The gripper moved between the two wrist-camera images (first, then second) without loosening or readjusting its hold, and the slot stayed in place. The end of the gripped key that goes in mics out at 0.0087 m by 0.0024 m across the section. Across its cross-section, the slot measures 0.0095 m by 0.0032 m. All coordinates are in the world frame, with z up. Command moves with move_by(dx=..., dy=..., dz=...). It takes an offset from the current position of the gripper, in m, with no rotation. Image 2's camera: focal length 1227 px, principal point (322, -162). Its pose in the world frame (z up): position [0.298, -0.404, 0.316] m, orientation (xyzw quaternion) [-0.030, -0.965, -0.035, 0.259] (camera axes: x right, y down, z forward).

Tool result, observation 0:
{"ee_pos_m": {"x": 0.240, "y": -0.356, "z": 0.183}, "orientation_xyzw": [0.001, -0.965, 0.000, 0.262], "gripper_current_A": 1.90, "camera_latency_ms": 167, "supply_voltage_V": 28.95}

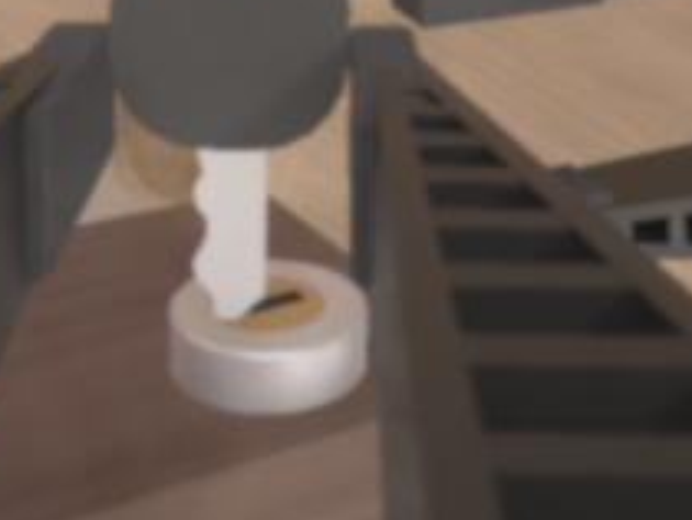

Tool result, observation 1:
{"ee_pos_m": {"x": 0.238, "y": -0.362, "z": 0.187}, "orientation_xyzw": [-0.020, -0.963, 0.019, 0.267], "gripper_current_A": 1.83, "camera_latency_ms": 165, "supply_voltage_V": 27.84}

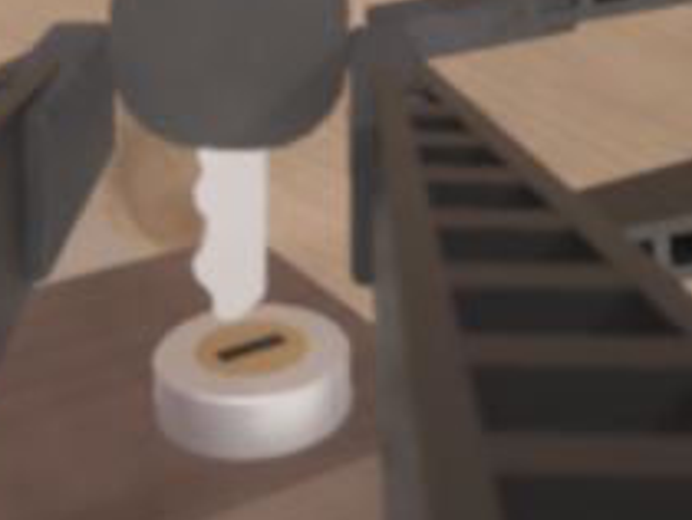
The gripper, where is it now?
{"x": 0.238, "y": -0.362, "z": 0.187}
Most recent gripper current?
1.83 A
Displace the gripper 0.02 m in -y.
move_by(dx=0.000, dy=-0.020, dz=0.000)
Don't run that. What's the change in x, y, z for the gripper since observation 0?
{"x": -0.002, "y": -0.006, "z": 0.004}
